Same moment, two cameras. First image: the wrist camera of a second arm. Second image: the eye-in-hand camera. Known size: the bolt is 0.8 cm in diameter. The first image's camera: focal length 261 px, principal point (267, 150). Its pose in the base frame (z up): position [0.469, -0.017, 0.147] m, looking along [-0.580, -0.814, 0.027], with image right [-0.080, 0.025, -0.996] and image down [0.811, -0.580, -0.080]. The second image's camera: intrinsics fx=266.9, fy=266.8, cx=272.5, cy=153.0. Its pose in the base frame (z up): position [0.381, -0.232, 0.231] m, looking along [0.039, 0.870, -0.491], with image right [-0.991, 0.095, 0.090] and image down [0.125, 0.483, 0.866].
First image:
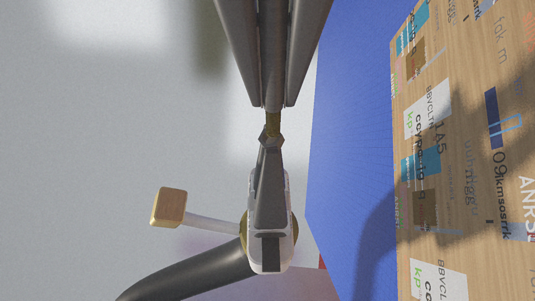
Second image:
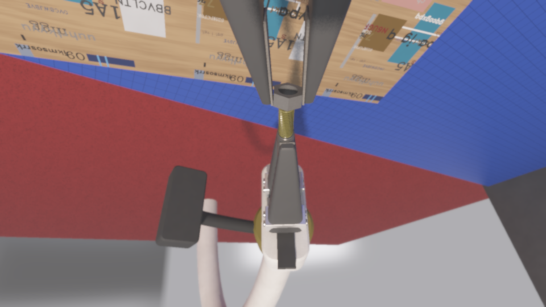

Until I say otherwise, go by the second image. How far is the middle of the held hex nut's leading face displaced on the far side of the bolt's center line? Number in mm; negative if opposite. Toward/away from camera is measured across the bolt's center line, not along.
-2.0
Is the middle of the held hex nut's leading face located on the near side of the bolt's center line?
Yes
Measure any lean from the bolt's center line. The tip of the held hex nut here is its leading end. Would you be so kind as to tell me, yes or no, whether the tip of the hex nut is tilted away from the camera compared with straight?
No
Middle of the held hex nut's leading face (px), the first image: (269, 136)
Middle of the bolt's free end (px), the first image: (273, 132)
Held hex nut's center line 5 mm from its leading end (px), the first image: (272, 140)
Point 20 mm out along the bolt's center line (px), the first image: (273, 150)
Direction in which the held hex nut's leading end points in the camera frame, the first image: [-0.30, -0.43, -0.85]
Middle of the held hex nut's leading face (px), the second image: (286, 103)
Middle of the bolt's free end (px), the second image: (286, 106)
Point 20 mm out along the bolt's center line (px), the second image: (287, 74)
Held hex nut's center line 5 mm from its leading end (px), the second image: (287, 93)
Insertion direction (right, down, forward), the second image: [0.02, 0.52, 0.85]
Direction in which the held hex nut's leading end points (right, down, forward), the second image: [-0.05, 0.74, 0.67]
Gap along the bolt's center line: 4.3 mm
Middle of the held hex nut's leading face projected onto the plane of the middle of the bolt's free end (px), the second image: (286, 109)
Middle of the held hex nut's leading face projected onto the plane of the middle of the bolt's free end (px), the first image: (269, 132)
